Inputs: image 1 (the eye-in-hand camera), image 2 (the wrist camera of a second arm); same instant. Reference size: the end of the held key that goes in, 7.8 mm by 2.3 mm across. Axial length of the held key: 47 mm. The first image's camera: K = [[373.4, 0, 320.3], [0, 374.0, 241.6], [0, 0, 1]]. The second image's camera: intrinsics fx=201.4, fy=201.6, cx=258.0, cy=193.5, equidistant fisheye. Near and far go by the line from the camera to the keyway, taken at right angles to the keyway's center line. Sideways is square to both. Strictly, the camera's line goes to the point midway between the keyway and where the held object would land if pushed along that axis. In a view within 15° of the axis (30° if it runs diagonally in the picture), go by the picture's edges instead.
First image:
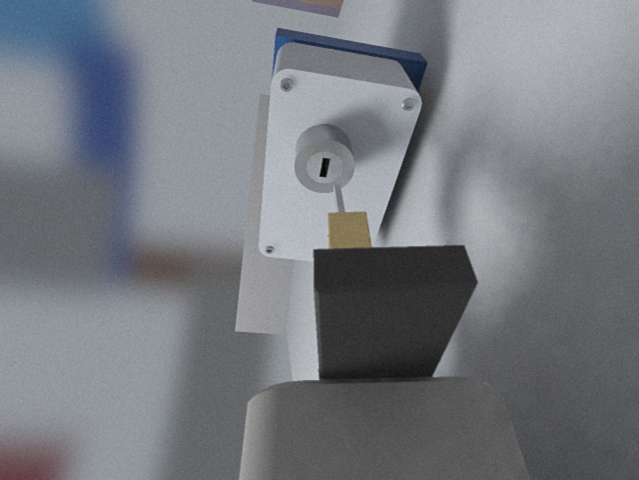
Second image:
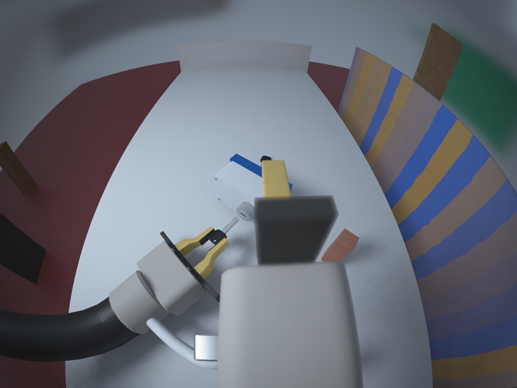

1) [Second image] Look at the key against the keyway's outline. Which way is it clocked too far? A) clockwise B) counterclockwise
B
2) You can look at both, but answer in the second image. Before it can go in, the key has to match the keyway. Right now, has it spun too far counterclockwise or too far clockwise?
counterclockwise
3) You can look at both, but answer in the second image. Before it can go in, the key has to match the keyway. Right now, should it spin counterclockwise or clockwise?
clockwise
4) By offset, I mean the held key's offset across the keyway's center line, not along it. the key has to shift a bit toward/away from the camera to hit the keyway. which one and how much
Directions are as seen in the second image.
toward, 7.1 mm
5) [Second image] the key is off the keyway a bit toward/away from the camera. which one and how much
away, 7.1 mm
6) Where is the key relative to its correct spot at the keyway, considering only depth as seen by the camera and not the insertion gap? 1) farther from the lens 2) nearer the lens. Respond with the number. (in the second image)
1
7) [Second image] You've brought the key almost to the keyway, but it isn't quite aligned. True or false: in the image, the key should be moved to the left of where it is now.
False
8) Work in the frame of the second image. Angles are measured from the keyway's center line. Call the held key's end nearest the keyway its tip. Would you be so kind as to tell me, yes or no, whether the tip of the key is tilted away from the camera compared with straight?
No
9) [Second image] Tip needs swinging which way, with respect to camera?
Away from the camera.
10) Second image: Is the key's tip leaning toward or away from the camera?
It's leaning toward the camera.
